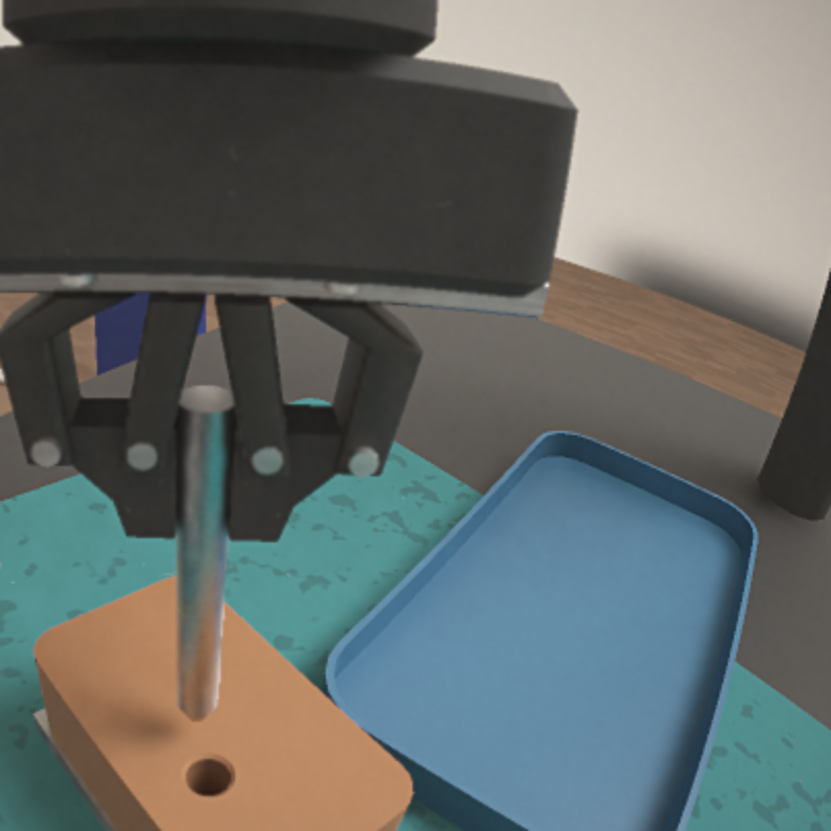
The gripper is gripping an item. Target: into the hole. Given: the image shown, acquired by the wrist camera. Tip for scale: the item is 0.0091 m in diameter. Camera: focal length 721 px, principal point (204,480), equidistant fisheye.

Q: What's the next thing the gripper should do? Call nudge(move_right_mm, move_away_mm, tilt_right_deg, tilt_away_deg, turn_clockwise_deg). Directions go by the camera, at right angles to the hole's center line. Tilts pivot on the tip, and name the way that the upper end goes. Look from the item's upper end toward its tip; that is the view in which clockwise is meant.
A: nudge(3.2, -11.4, 0, 0, 0)
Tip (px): (196,715)
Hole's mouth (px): (208,775)
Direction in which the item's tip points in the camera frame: [-0.03, 0.83, 0.56]
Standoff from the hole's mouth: 7.1 mm
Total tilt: 0°
